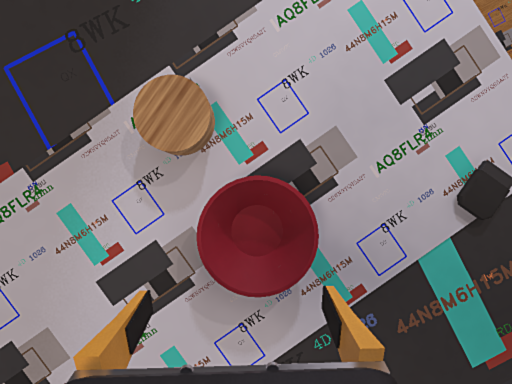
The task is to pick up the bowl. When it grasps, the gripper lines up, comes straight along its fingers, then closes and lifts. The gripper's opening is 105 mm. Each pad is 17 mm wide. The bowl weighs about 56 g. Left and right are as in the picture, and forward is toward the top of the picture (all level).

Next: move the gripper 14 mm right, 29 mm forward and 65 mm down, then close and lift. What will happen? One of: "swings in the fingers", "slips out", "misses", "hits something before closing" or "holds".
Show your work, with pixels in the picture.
Open fingertips: [197, 234] and [317, 232]
Their height above the table: 15 mm
Way in: clear.
The fingers overlap it by 20 mm from their tips.
Width at the pads: 96 mm
Once gripped, the pads press on it head-on.
Weight: about 56 g
Center of mass: [257, 232]
The pads can hold that.
Answer: holds
